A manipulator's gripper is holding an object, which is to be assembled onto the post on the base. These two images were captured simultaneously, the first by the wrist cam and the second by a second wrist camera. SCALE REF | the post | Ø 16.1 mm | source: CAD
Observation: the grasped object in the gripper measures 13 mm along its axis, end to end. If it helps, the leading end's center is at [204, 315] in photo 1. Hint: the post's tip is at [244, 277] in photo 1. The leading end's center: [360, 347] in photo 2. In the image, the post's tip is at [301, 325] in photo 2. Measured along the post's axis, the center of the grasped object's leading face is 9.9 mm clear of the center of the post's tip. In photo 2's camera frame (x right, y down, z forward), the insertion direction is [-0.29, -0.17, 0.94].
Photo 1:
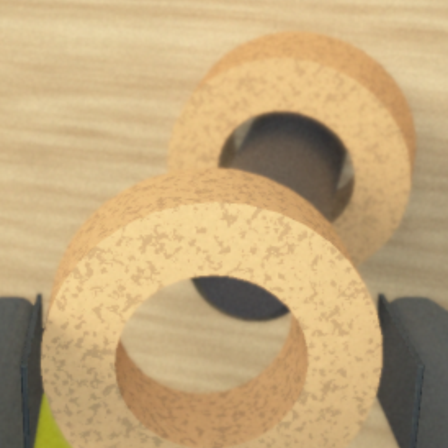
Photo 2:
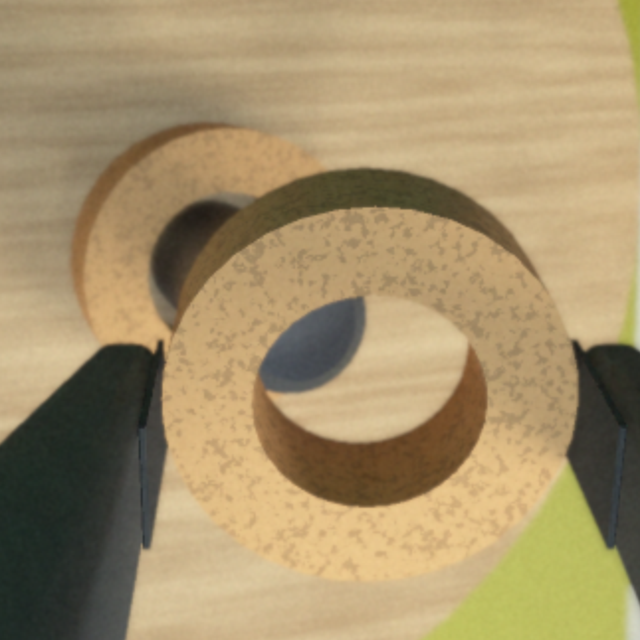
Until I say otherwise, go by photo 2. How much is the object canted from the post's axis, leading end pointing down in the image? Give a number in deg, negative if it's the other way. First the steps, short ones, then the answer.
Leading end at [360, 347]
10 mm back along its center line: [367, 391]
If it were straight, that would be at [399, 373]
The difference has a component of 17.5 px down in the image
At about 10.66 px/mm, that's 17.5 / 10.66 = 1.6 mm
Its back end leans asin(1.6 / 10) = 9° that way, so its leading end points up in the image
=> -9
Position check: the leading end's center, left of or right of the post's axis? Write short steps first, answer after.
Leading end at [360, 347], post at [301, 325]
Gap along the axis ≈ 9.9 mm
Pushed straight on, it lands at [327, 324]
Its miss has a component of 26.5 px right
Scale that way ≈ 9.08 px/mm
Offset = 26.5 / 9.08 = 2.9 mm
=> right
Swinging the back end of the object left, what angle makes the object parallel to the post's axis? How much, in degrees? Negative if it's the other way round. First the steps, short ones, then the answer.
Leading end at [360, 347]
10 mm back along its center line: [367, 391]
If it were straight, that would be at [399, 373]
The difference has a component of 29.5 px left
At about 10.37 px/mm, that's 29.5 / 10.37 = 2.8 mm
Its back end leans asin(2.8 / 10) = 16° that way, so its leading end points right
=> -16
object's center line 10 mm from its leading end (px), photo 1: [209, 353]
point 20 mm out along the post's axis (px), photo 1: [208, 370]
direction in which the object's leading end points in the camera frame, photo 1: [0.00, -0.34, 0.94]
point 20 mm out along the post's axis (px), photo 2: [369, 374]
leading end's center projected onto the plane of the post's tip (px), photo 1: [222, 273]
